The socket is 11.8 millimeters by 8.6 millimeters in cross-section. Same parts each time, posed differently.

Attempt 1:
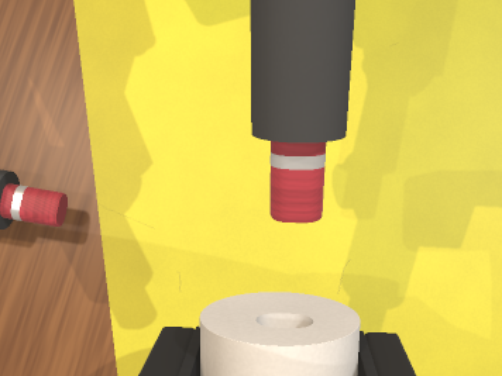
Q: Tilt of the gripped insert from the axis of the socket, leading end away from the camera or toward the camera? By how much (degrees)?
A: Away, 12 degrees
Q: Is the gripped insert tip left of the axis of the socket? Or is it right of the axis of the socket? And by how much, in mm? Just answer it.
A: Right, 1.8 mm
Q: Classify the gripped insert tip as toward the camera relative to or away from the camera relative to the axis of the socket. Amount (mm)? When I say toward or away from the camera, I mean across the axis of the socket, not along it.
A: Away, 5.7 mm
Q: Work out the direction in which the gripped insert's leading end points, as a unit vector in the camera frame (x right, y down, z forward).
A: [-0.01, 0.91, 0.41]

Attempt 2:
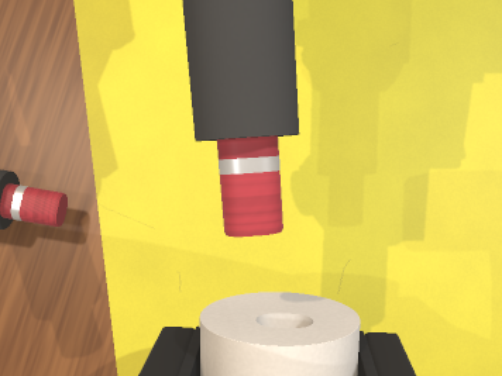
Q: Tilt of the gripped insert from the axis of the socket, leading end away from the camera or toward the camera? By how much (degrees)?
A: 0 degrees
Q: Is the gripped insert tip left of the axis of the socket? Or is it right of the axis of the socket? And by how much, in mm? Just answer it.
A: Left, 6.2 mm
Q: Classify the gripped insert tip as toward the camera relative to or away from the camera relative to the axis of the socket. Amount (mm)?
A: Toward, 7.1 mm
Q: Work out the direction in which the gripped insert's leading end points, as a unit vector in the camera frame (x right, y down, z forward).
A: [0.06, 0.98, 0.21]
